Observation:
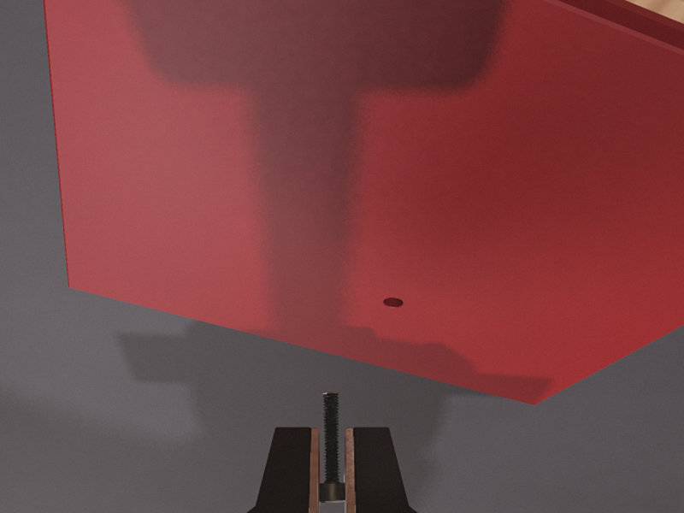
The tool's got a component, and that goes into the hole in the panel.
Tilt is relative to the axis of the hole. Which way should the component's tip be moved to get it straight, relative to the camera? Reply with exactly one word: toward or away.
away
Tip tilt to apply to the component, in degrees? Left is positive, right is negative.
-8°
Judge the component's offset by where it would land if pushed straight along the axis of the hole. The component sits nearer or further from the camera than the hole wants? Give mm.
Nearer, 5.6 mm.
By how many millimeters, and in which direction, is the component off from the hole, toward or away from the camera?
5.6 mm toward the camera
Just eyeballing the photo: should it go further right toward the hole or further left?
It should go further right.
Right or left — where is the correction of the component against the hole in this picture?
Right
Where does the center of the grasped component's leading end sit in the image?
x=330, y=392
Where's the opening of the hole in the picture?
x=393, y=302
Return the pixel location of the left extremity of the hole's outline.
x=383, y=301
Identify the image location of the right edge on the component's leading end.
x=339, y=392
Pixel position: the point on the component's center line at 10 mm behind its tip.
x=331, y=452
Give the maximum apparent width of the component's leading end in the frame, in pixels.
17
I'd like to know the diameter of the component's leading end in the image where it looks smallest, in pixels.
2
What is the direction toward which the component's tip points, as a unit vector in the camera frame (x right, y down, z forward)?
[-0.02, -0.95, 0.32]
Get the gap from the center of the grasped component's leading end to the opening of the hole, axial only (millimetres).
22.8
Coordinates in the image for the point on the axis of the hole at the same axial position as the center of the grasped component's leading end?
x=385, y=410
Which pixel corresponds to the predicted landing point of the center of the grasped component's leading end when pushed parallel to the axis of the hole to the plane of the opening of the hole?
x=345, y=283
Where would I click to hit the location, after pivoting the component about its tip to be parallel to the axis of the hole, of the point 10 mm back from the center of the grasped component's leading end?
x=323, y=449
